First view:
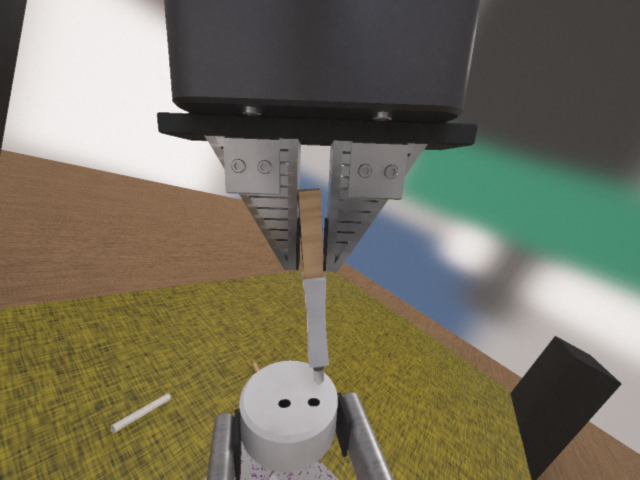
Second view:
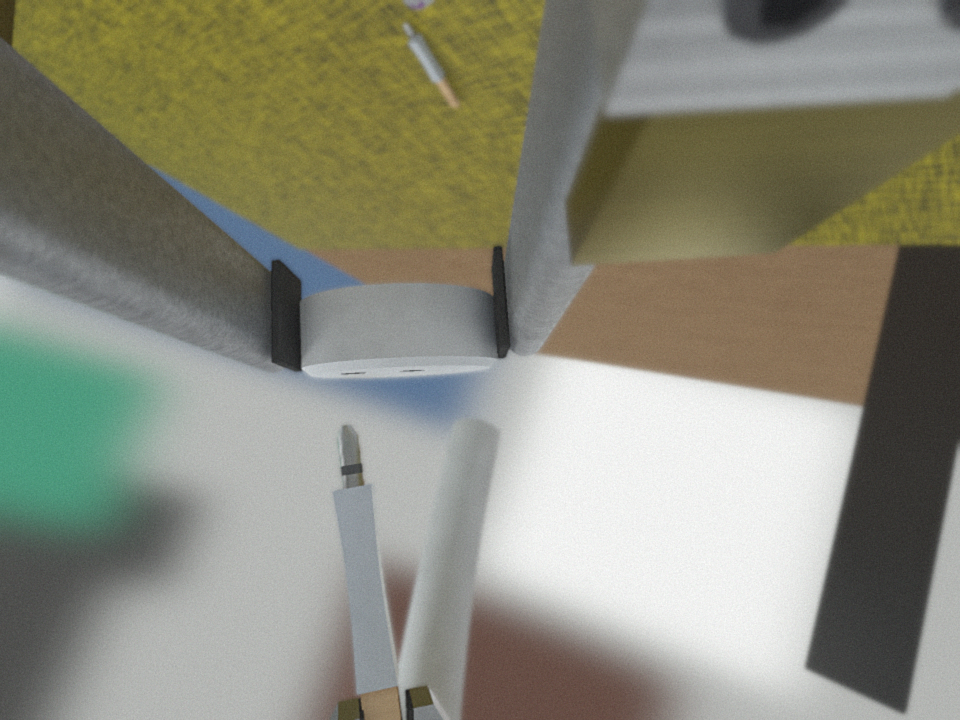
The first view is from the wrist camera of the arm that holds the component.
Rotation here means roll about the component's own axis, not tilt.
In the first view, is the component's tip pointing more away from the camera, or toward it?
away
